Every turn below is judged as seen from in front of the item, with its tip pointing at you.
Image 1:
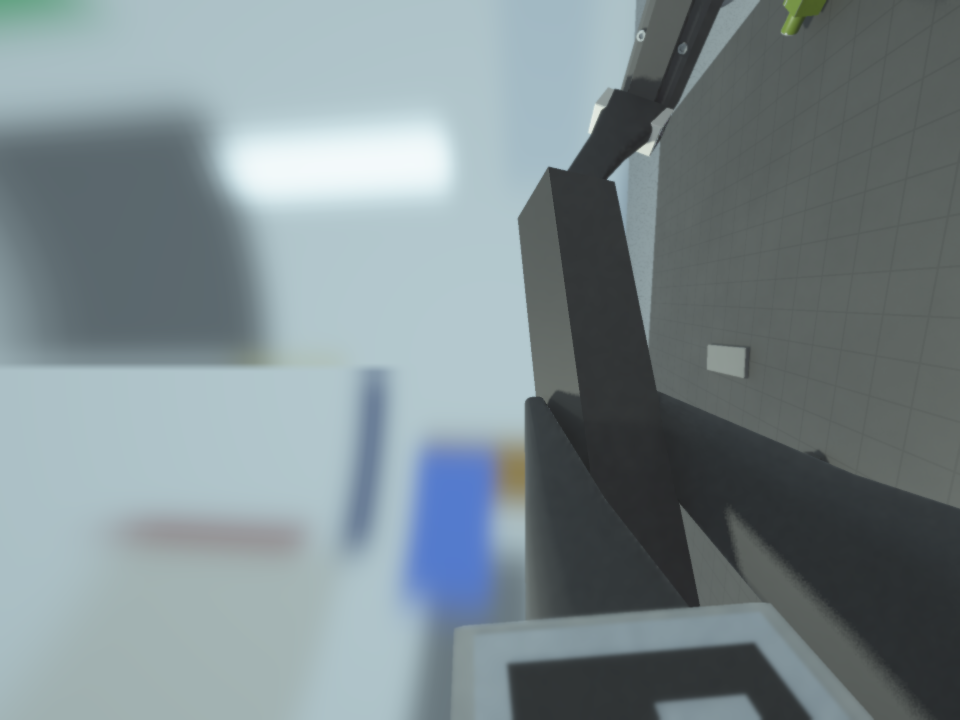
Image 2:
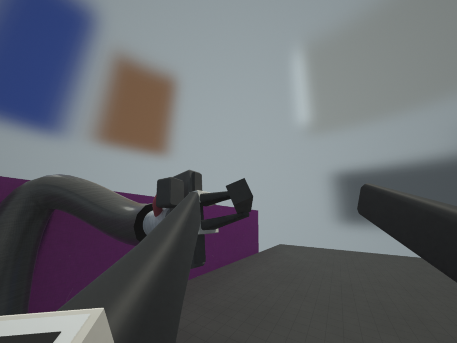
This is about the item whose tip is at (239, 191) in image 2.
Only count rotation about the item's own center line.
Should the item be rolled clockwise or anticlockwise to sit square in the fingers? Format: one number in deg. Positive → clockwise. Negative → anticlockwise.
+16.5
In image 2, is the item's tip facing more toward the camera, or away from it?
Toward
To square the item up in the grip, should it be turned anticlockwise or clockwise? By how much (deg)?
Clockwise, 16.5°
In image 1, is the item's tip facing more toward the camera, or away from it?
Away
